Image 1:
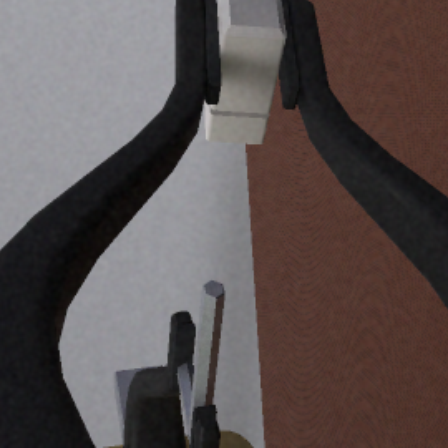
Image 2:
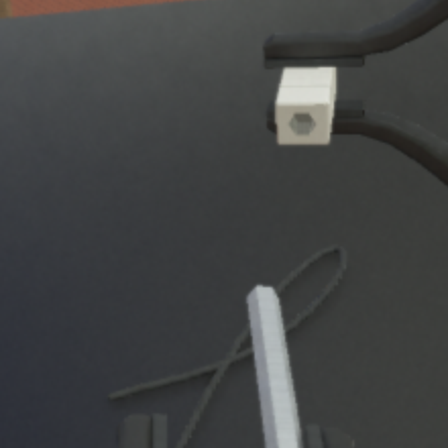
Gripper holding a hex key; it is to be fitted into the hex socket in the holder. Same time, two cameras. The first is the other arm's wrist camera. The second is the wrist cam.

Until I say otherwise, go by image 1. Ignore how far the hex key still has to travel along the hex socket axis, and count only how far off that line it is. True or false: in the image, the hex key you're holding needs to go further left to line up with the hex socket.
True
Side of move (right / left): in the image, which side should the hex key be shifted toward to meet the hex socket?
Left
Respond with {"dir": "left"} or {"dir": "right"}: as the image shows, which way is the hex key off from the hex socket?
{"dir": "right"}
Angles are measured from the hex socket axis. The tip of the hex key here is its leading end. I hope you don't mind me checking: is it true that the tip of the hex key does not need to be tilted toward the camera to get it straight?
No
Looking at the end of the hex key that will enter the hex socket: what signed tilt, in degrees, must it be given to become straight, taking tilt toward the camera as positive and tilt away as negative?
11°
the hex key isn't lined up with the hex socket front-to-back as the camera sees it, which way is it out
back, away from the camera
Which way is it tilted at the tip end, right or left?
left
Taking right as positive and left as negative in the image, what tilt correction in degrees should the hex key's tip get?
4°
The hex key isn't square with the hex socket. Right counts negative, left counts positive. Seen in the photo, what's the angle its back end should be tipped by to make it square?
4°
